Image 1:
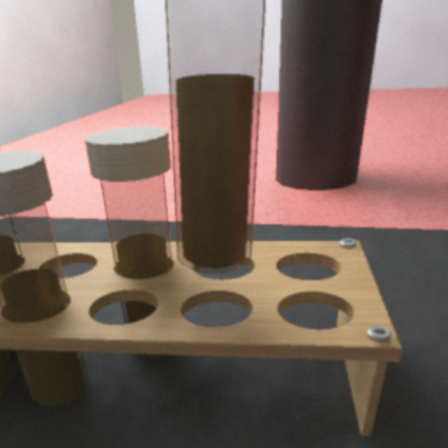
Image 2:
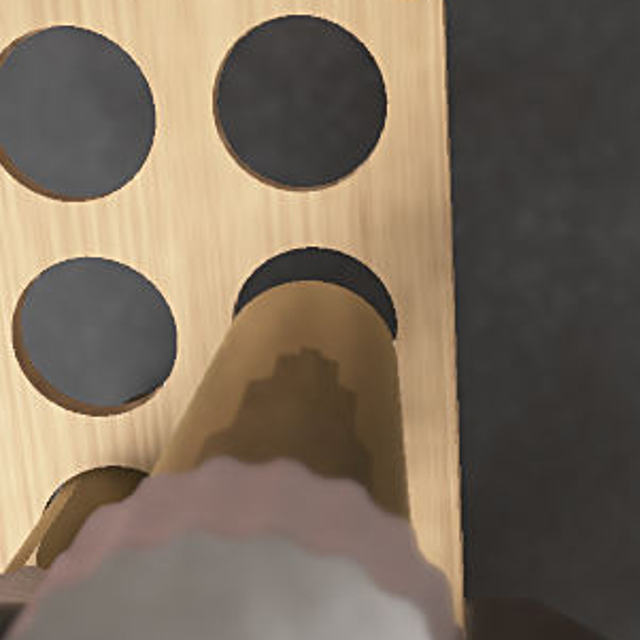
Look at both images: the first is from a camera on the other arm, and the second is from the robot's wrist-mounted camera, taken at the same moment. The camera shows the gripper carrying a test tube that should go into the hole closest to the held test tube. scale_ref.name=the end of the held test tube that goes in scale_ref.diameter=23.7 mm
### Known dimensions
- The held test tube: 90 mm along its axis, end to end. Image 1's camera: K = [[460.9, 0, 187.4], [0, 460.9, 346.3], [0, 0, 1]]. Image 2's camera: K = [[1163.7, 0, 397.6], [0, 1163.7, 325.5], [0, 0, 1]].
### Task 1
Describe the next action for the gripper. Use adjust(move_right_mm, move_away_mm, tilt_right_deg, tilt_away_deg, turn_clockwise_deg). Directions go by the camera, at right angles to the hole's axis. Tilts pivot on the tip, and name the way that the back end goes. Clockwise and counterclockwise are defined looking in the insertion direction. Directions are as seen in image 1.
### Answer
adjust(0.1, 0.6, -2, 1, 0)
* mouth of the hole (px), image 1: (216, 307)
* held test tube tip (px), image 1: (214, 257)
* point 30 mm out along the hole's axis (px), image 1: (213, 223)
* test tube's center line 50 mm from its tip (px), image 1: (214, 77)
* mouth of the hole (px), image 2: (314, 328)
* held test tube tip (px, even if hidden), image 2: (309, 366)
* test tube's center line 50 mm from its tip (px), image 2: (280, 507)
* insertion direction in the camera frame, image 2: [0.00, -0.26, 0.96]
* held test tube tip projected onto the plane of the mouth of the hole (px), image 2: (318, 328)
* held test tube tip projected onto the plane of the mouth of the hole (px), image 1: (216, 308)
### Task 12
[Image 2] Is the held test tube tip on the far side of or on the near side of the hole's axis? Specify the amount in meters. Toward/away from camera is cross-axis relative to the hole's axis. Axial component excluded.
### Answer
near side, 0.0002 m
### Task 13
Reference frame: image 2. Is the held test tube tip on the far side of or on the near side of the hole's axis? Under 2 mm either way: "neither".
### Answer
neither
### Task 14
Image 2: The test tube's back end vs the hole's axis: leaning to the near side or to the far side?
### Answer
near side
